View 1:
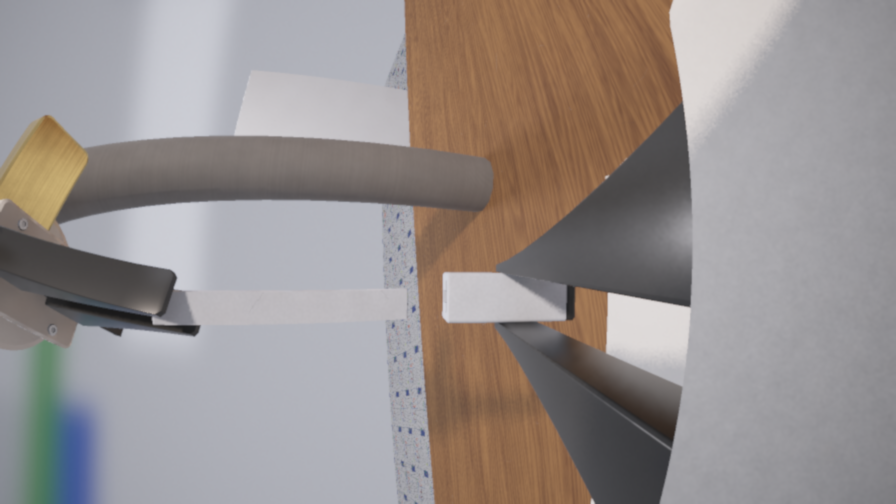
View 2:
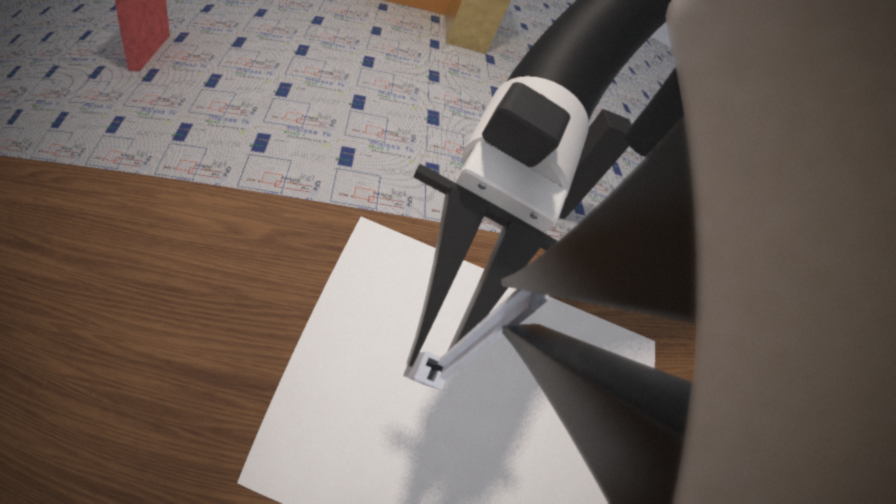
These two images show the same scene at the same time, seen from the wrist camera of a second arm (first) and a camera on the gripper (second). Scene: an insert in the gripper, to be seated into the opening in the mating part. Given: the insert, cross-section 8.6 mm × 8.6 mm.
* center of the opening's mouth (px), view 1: [445, 296]
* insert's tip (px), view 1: [402, 302]
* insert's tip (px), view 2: [444, 370]
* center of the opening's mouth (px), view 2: [434, 370]
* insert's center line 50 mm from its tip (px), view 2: [501, 326]
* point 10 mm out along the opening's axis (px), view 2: [439, 371]
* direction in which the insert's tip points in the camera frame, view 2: [-0.37, 0.54, 0.75]
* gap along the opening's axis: 13 mm
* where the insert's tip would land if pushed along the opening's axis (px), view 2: [438, 370]
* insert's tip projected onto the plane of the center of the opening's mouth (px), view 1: [445, 302]
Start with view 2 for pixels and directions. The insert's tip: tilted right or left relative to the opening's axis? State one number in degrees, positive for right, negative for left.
-9.2
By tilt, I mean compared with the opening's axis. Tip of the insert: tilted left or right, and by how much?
Left by 9.2°
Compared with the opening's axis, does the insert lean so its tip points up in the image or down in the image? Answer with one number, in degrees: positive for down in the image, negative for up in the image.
+18.2
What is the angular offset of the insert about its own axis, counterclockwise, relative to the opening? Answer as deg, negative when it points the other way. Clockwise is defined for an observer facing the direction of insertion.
-4.6
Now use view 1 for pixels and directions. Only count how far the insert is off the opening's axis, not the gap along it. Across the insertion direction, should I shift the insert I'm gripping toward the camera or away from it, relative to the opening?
I should shift it away from the camera.
